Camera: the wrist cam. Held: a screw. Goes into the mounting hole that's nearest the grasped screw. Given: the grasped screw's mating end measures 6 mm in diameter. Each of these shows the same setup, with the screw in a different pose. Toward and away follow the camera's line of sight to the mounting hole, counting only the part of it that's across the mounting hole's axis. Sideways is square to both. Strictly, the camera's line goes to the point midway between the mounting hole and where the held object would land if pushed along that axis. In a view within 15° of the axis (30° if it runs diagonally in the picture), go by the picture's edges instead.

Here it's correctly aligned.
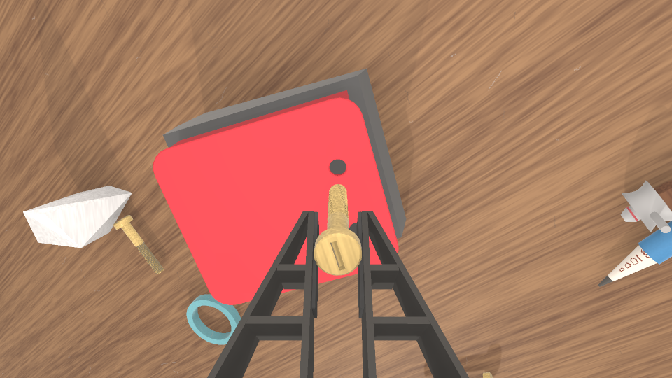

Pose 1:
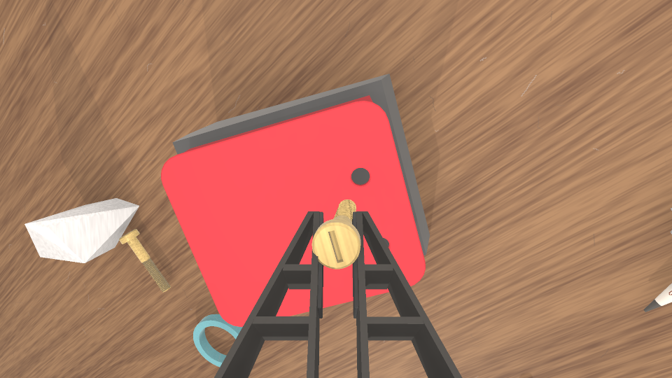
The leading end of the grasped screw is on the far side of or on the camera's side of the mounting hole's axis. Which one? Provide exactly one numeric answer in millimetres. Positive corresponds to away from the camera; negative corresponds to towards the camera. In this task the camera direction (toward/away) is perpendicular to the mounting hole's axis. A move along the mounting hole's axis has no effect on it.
6
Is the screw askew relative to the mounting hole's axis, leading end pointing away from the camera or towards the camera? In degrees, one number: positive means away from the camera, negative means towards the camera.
8
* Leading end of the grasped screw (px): (347, 207)

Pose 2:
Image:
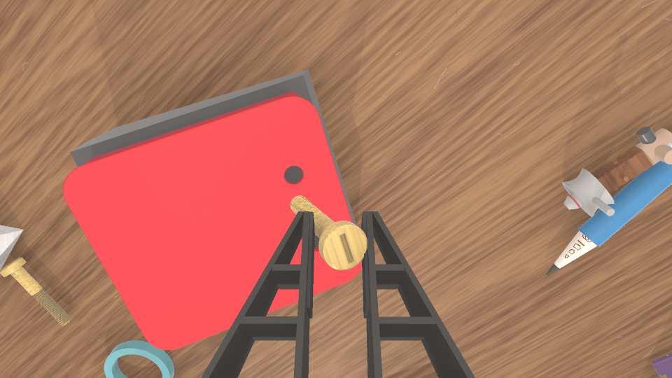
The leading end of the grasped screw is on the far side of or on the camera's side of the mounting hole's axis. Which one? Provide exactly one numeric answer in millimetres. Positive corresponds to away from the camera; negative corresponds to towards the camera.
6
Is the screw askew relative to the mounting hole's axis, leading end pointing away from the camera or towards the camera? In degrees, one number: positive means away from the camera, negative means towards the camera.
1
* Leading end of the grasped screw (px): (298, 204)

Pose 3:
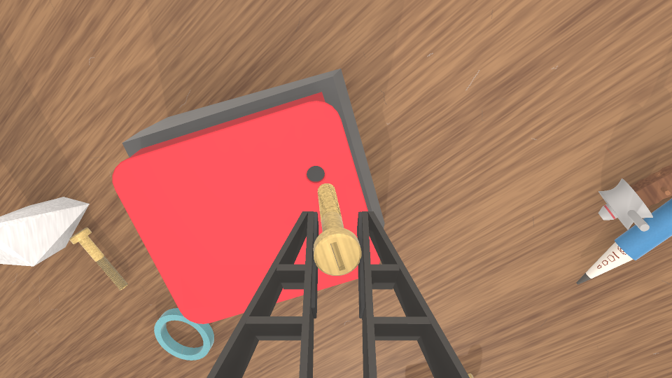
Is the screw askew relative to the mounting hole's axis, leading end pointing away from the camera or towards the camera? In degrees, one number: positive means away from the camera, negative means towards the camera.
0
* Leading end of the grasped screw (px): (326, 191)

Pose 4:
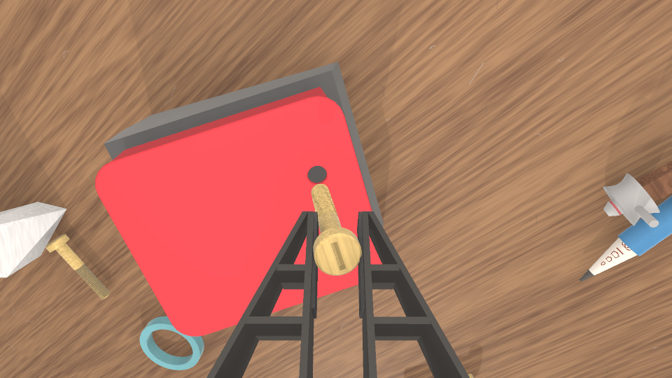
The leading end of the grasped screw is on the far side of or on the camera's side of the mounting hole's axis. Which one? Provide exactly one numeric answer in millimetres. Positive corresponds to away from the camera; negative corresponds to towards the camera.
3
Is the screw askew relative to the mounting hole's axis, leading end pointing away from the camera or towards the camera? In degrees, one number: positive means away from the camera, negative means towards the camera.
0
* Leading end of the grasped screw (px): (319, 191)

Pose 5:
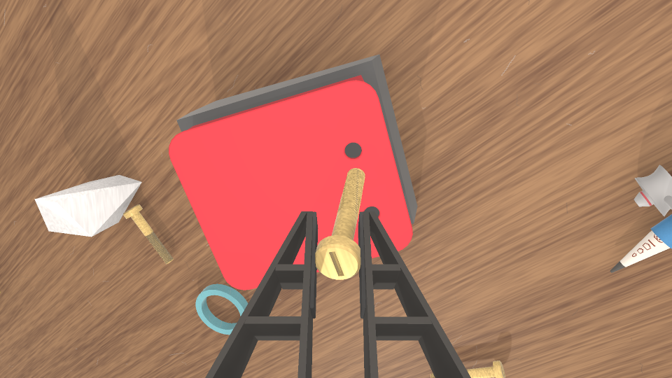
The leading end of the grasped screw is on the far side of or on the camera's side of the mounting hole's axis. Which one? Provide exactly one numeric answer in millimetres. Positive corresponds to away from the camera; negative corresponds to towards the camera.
0
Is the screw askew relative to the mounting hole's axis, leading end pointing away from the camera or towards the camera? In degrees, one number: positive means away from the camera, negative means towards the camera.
-11
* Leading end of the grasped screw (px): (356, 175)

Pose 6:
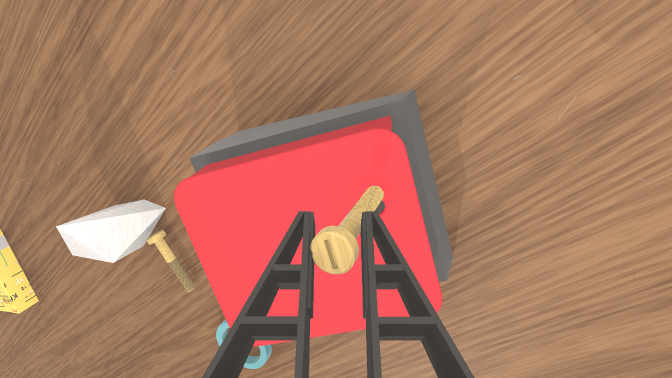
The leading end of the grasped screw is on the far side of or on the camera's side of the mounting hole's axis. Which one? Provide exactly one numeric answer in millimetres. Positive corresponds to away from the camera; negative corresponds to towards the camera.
-6
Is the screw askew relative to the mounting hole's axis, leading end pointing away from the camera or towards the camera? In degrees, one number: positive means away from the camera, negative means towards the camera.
-1
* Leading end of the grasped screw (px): (375, 193)

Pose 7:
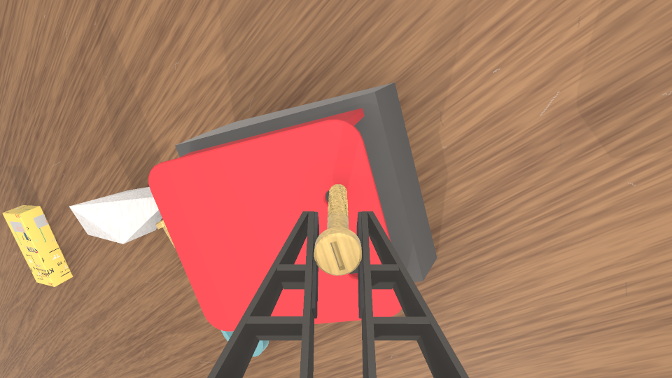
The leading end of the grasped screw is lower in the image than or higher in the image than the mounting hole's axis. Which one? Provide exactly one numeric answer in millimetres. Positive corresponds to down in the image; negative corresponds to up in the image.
-3
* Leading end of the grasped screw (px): (337, 192)
